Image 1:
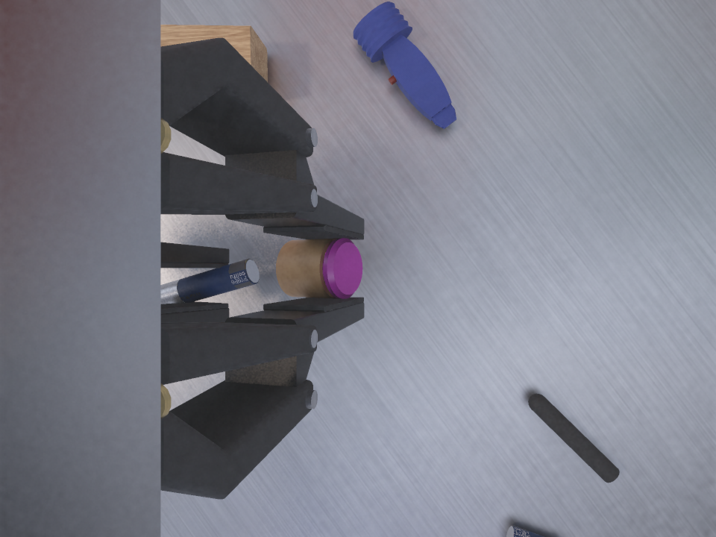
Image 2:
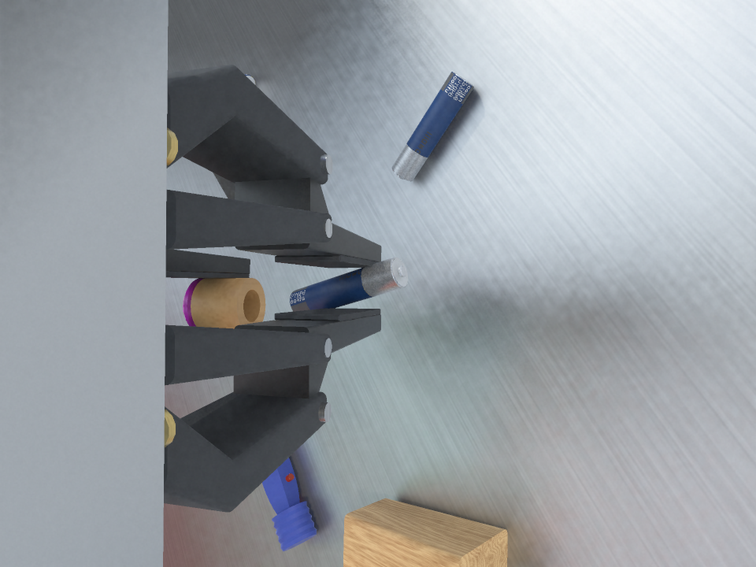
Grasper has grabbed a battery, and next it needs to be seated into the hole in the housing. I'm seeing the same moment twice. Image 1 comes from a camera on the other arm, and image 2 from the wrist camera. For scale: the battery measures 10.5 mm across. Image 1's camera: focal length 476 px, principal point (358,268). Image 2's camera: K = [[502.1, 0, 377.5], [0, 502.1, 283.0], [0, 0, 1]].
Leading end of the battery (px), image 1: (252,271)
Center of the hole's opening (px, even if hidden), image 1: (295,268)
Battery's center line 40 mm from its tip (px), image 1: (169,295)
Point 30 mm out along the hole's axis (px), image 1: (238,268)
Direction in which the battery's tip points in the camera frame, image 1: [0.93, -0.25, -0.28]
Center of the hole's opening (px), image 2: (252,305)
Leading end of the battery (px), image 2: (299,303)
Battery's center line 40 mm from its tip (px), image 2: (390,275)
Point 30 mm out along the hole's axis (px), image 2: (325,307)
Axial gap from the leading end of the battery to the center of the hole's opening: 20 mm
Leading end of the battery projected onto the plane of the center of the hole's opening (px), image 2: (249,303)
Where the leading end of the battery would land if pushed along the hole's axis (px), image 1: (292,271)
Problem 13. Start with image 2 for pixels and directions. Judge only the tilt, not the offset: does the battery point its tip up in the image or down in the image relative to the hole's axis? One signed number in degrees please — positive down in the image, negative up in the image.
14
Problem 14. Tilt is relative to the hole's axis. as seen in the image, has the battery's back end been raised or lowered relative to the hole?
it's been raised.
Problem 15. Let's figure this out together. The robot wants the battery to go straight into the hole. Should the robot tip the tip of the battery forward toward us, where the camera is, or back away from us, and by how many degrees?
Forward toward us, 16 degrees.
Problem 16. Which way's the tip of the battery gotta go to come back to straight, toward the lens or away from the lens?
Toward
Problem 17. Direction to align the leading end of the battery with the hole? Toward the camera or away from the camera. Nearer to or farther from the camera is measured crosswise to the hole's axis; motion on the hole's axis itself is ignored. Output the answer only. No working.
Away
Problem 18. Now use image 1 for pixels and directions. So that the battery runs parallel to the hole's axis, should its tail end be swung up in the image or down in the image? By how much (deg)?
Up, 15°
